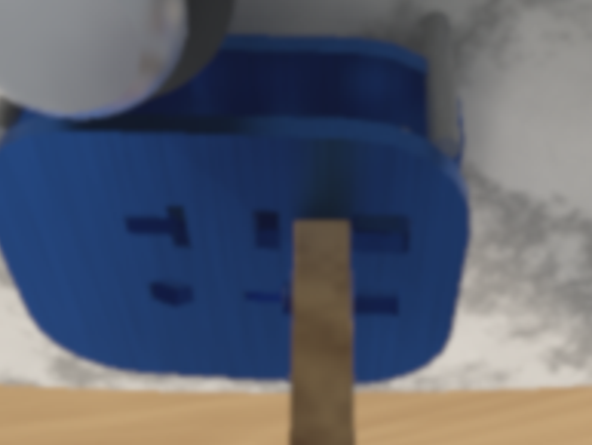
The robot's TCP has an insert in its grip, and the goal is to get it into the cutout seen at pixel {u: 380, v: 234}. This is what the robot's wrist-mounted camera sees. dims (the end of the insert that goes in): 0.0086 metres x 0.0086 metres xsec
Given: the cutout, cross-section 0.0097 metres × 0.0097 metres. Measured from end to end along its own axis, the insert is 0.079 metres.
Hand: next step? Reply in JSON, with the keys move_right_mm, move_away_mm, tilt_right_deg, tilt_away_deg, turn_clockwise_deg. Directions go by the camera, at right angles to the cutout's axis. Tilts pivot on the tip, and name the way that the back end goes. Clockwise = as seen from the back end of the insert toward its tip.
{"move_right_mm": 9.4, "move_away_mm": -0.6, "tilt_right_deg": -3, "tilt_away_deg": 5, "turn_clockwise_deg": 0}
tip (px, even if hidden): (322, 237)
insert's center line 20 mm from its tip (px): (322, 334)
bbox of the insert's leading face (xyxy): [298, 220, 345, 253]
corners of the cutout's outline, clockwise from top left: (350, 213), (412, 215), (408, 254), (350, 252)
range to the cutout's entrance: 14.3 cm
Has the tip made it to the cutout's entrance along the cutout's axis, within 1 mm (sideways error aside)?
yes
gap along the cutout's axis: 1 mm
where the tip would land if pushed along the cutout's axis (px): (322, 234)
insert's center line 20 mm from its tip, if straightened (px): (314, 340)
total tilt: 5.8°
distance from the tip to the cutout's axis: 9 mm
